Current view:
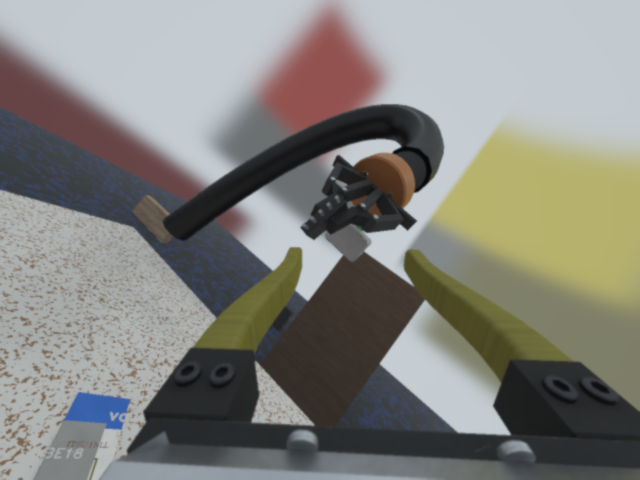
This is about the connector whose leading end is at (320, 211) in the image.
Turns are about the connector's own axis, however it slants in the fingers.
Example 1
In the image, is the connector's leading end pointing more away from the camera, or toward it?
toward
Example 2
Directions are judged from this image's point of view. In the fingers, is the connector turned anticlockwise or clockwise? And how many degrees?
clockwise, 6°
